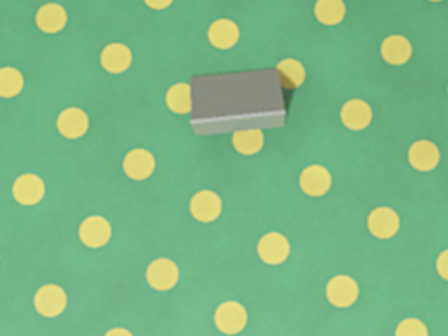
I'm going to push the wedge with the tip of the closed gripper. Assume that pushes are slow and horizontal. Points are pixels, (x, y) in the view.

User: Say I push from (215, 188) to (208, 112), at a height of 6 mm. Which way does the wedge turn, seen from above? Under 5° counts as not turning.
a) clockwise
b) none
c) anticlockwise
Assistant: a
